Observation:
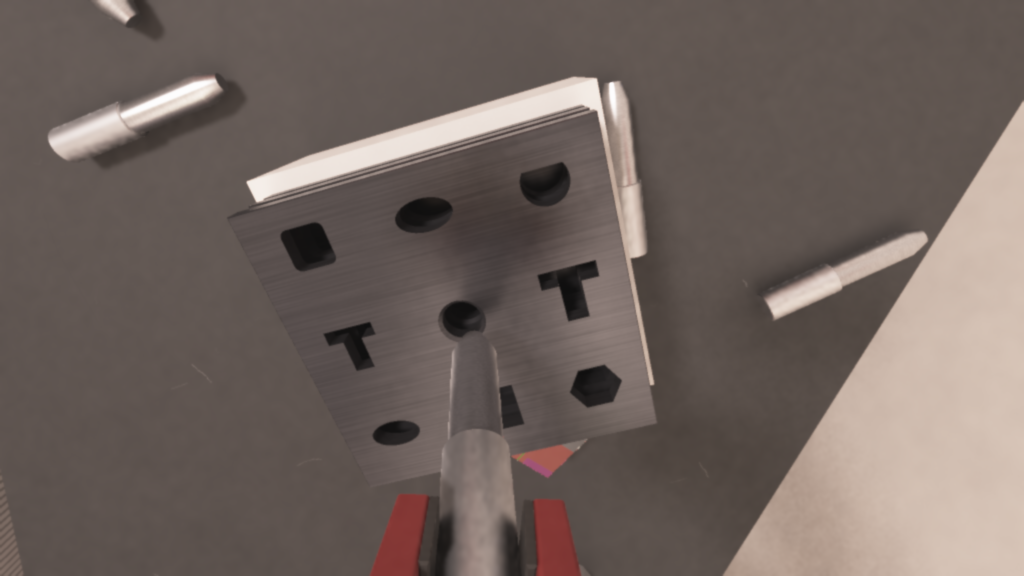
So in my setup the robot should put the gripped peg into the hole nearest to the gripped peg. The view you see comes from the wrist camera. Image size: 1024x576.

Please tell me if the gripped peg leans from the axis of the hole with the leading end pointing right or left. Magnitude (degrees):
5° left

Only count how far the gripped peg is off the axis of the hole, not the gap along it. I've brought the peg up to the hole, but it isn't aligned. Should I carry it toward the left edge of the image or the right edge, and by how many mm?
The left edge, 5 mm

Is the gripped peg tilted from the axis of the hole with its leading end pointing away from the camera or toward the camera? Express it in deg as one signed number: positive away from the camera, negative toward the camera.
-5

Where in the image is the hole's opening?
(462, 321)

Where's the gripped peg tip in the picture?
(473, 340)

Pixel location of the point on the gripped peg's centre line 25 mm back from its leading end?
(474, 388)

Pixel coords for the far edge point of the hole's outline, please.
(459, 339)

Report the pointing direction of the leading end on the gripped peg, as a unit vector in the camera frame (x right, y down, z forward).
[-0.08, -0.49, 0.87]

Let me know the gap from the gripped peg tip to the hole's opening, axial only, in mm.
13

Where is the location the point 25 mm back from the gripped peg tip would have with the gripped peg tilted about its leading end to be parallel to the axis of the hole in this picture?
(469, 382)

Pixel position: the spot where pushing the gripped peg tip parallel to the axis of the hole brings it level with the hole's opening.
(476, 323)
